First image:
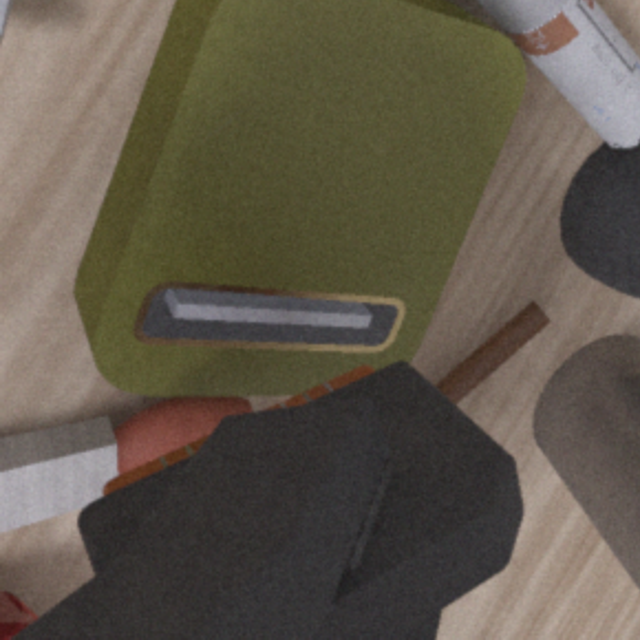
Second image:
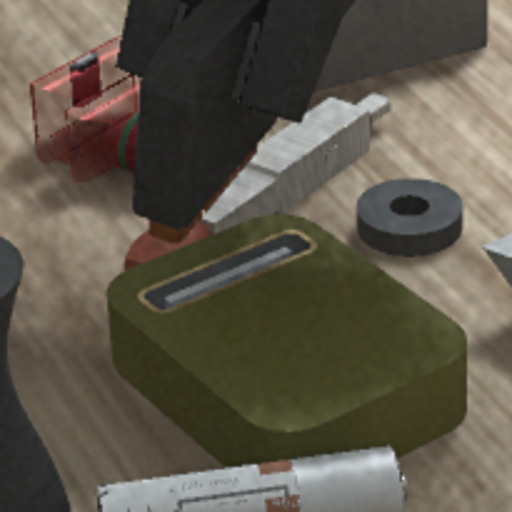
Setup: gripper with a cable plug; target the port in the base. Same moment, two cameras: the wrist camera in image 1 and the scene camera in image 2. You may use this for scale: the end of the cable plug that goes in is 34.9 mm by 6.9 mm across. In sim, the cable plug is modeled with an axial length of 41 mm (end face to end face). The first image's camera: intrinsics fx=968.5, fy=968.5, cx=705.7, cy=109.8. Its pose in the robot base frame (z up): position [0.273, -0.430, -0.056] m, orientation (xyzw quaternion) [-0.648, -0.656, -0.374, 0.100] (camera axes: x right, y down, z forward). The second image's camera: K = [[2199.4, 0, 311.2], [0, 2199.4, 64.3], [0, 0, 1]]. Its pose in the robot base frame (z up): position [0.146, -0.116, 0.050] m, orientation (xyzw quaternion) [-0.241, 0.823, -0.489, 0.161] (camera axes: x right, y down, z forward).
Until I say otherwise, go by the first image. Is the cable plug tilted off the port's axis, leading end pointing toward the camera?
no
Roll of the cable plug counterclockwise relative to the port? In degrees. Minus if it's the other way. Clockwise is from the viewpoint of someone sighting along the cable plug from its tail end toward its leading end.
29
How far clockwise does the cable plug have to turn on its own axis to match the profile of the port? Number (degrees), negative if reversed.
29
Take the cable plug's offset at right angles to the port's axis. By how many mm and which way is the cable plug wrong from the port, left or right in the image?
10.1 mm left
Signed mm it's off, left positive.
10.1 mm
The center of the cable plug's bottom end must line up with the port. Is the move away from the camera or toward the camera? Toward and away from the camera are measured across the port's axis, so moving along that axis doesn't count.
toward
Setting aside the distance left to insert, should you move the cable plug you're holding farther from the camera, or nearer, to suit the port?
Nearer
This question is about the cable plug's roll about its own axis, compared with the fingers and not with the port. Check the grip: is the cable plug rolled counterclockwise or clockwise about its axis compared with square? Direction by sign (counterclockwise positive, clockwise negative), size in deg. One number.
-5
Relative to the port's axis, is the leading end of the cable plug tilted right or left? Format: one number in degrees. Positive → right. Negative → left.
-5
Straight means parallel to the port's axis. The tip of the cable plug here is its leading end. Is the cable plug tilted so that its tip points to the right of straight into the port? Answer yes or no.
no
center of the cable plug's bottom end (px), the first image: x=251, y=438
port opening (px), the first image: x=281, y=319
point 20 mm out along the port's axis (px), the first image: x=329, y=399
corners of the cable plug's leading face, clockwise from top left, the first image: x=98, y=483, x=371, y=360, x=380, y=401, x=114, y=528
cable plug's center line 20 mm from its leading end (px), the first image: x=304, y=512
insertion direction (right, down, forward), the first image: [-0.62, -0.36, 0.70]
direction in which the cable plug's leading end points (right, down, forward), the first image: [-0.65, -0.20, 0.73]
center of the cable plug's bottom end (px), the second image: x=204, y=191
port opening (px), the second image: x=228, y=270
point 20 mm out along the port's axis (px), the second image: x=223, y=179
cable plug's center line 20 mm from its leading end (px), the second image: x=211, y=107
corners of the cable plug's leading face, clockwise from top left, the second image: x=228, y=138, x=260, y=150, x=177, y=247, x=144, y=234
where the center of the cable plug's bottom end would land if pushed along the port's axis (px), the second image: x=207, y=238
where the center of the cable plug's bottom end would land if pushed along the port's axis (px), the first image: x=230, y=393
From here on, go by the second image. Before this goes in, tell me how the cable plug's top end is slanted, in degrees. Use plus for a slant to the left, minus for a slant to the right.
-7°
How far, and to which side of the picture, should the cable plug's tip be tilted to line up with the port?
7° to the right
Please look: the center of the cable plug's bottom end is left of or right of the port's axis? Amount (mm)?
3.8 mm left
